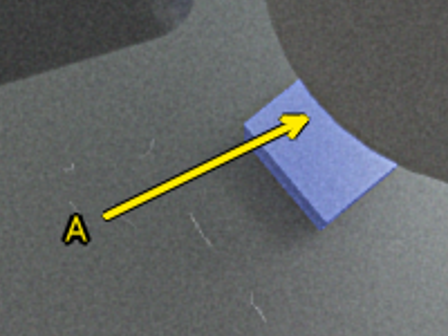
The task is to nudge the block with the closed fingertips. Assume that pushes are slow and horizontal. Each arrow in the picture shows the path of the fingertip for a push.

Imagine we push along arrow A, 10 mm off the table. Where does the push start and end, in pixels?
From [106, 216] to [303, 119]

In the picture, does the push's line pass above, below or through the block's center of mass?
Above it

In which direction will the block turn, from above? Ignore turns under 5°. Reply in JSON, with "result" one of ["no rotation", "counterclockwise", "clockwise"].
{"result": "clockwise"}
